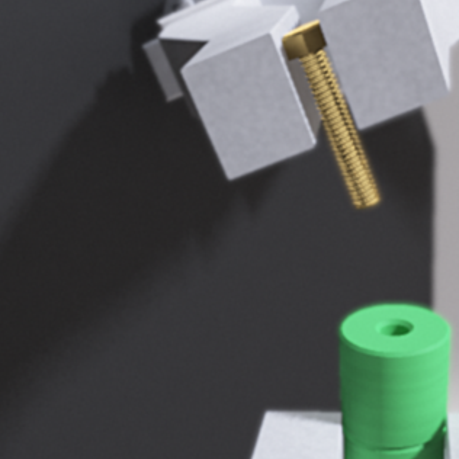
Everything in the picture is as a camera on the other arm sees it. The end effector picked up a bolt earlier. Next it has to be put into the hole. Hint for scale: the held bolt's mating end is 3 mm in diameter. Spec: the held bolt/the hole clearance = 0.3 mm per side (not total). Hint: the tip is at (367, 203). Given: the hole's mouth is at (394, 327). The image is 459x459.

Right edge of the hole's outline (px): (409, 327)
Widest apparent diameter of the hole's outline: 30 px
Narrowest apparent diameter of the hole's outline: 14 px
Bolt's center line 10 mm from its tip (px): (335, 115)
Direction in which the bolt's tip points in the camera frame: [0.35, 0.82, 0.45]
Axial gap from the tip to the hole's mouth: 15.3 mm
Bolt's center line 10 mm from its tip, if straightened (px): (366, 110)
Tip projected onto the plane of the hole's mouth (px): (369, 328)

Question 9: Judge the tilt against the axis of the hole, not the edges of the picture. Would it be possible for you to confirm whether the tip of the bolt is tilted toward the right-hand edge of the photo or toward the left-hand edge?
It is tilted toward the right-hand edge.

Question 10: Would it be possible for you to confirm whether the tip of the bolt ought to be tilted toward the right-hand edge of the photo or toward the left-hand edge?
It ought to be tilted toward the left-hand edge.

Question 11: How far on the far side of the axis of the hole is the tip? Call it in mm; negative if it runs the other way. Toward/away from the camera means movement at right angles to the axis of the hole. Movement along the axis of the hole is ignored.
-0.1

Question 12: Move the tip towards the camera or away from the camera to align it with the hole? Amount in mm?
0.1 mm away

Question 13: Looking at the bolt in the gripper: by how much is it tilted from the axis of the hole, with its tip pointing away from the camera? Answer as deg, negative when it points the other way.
-3.8
